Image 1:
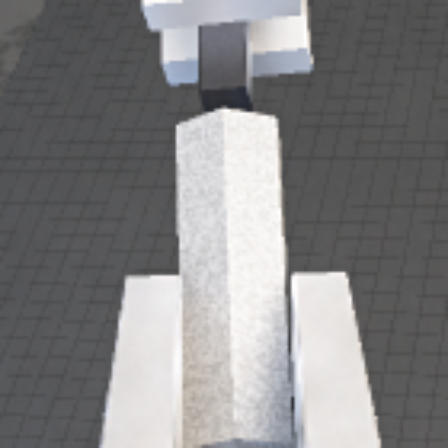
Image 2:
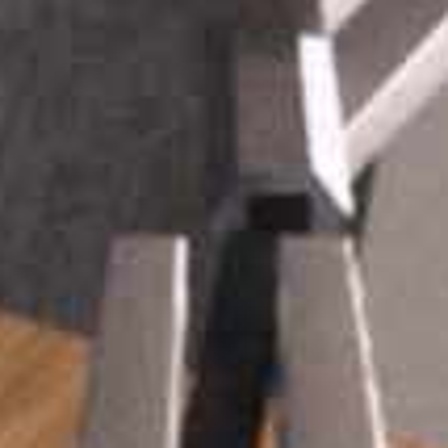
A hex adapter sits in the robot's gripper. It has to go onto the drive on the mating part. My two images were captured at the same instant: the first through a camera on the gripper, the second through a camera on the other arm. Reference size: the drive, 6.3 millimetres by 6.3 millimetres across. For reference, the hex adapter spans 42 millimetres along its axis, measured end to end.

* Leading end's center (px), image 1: (228, 132)
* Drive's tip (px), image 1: (226, 103)
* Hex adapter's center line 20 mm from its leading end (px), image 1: (234, 278)
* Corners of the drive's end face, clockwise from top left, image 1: (198, 90), (247, 86), (252, 114), (205, 119)
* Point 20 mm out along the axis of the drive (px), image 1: (228, 233)
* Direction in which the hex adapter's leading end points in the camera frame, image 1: [-0.02, -0.90, 0.43]
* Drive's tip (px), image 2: (258, 257)
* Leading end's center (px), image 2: (278, 220)
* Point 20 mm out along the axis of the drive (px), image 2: (281, 143)
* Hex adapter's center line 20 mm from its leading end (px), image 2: (270, 111)
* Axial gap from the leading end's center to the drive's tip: 6 mm
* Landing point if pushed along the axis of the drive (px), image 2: (271, 255)
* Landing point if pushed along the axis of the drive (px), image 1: (227, 96)

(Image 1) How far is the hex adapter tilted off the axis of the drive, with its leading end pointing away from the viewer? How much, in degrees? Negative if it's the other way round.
-9

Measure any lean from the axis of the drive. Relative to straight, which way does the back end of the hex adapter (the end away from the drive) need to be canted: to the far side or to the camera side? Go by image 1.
Camera side

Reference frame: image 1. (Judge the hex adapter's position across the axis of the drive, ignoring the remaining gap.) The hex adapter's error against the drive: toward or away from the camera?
Toward

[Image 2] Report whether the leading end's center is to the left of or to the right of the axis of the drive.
Right

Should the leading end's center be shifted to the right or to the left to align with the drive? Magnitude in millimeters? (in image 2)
1 mm left
